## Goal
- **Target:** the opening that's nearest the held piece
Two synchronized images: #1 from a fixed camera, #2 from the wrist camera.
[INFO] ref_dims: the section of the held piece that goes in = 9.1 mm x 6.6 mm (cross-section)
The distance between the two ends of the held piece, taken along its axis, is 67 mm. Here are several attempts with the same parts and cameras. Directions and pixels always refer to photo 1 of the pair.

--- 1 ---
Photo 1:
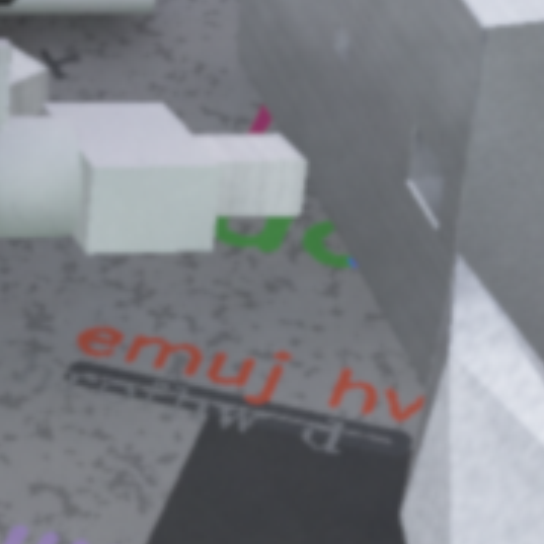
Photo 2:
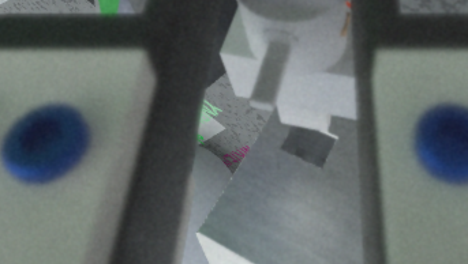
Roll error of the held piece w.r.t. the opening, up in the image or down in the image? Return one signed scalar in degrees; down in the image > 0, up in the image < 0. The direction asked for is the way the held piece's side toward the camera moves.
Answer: -13
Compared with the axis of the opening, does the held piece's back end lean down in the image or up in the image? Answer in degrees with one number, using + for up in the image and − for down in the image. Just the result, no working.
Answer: 6
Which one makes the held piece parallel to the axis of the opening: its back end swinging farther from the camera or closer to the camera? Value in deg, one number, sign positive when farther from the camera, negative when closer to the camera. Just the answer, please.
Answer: 3
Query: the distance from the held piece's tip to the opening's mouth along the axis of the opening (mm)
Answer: 16 mm

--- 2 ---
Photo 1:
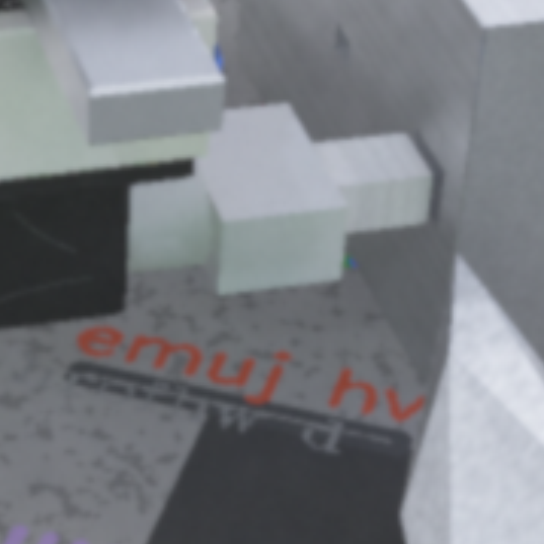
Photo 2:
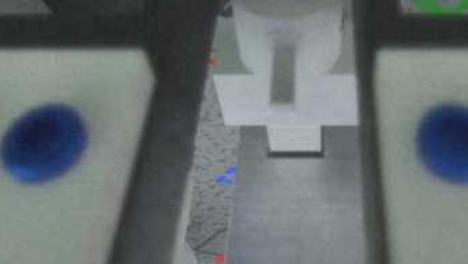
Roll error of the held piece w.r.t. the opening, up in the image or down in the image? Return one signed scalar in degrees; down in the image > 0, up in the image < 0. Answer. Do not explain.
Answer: 0
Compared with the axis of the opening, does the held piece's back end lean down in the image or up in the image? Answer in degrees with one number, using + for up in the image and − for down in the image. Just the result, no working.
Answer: 0
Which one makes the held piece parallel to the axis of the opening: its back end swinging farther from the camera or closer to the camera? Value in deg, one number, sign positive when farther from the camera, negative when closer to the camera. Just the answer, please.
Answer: 0
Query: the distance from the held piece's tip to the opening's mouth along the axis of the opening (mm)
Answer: 1 mm

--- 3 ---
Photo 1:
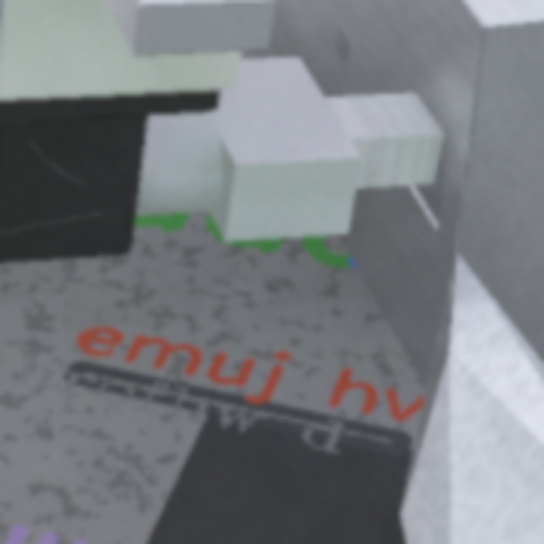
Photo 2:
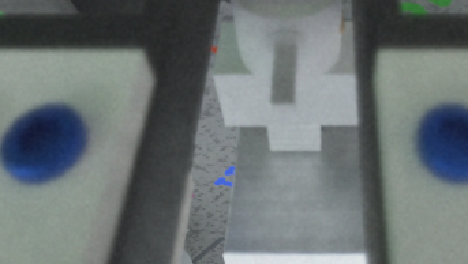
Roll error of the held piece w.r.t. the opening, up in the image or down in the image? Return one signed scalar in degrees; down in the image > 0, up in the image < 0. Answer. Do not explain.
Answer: 0
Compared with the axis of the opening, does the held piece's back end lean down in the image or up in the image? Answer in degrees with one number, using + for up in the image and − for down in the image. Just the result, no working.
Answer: 3
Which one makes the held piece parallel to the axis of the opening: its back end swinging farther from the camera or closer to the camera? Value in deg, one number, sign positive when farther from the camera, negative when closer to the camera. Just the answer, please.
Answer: 3
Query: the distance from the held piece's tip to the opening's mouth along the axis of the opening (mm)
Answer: 1 mm

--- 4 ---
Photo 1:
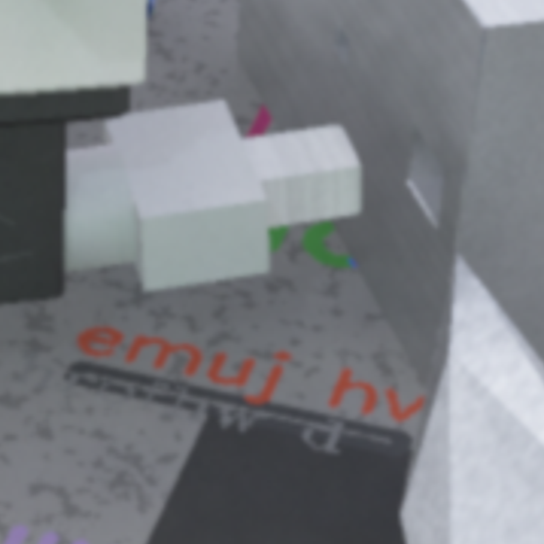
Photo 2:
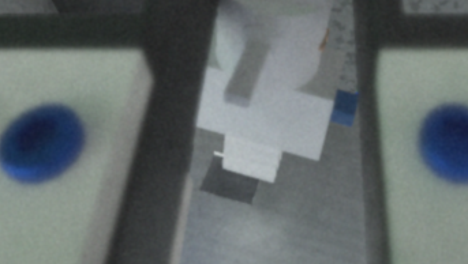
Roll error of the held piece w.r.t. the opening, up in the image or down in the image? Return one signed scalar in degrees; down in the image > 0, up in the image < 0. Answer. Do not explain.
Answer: -1
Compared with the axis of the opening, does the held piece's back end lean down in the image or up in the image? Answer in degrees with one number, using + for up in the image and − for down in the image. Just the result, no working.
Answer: -2
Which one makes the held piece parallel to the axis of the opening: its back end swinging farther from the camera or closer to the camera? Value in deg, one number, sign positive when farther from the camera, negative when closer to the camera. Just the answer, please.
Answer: -6
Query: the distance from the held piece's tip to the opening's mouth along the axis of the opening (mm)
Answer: 8 mm
